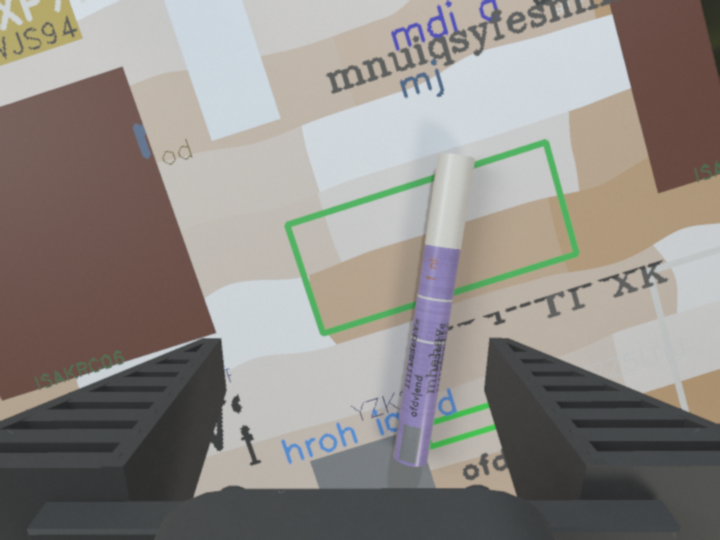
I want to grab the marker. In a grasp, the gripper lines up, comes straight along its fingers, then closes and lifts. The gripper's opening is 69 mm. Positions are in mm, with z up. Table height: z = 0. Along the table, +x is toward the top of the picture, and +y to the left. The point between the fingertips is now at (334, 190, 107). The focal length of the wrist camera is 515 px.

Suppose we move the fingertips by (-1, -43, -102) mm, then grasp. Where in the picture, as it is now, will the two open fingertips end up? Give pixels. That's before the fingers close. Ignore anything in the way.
(373, 303) and (523, 303)

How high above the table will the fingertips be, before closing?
5 mm

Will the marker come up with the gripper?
Yes
